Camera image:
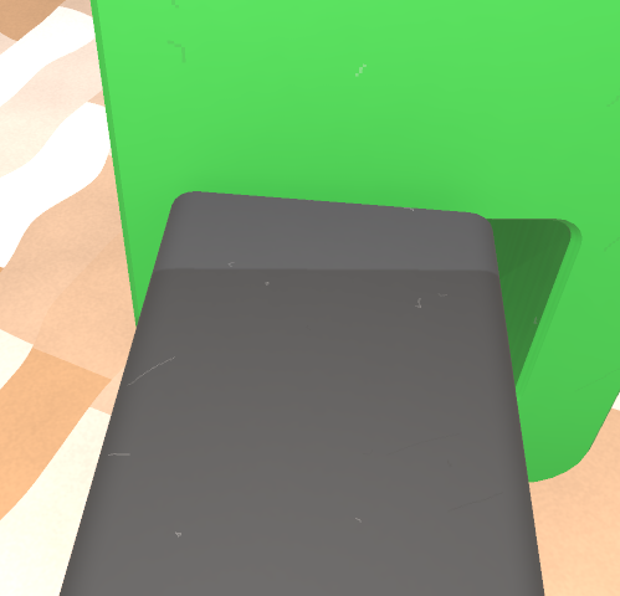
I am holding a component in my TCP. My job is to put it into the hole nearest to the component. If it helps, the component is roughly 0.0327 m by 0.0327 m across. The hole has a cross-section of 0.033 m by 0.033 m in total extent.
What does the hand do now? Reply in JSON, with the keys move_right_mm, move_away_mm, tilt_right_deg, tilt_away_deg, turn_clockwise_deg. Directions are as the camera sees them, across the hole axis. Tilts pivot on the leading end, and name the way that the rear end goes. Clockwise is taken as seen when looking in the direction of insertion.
{"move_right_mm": 9.9, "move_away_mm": 8.4, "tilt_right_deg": 6, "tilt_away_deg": 2, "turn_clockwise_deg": 0}
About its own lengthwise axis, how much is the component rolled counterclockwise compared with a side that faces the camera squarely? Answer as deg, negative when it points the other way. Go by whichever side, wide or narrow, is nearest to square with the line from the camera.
-1
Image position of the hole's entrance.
(407, 327)
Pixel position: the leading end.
(321, 315)
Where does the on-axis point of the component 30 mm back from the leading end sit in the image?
(303, 560)
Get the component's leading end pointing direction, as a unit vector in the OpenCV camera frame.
[0.10, -0.70, 0.70]
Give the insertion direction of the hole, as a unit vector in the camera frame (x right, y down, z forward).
[-0.02, -0.71, 0.70]
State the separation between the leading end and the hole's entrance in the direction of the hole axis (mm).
4.0 mm
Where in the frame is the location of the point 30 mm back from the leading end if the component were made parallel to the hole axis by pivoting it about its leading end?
(341, 563)
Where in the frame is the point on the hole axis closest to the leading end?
(412, 352)
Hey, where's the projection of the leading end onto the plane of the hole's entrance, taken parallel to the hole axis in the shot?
(319, 290)
